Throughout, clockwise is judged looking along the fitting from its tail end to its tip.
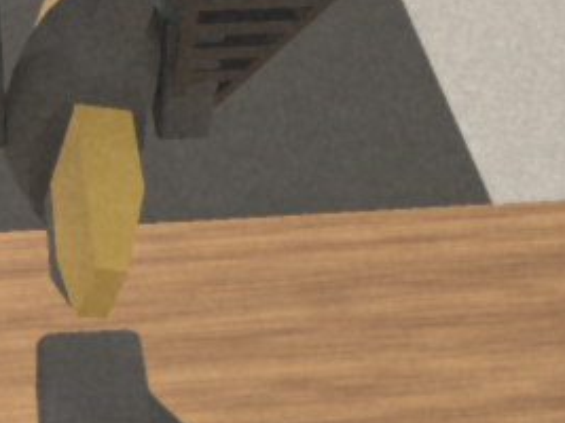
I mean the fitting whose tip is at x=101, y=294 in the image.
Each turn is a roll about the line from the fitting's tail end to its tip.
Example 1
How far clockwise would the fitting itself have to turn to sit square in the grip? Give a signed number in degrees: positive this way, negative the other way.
13
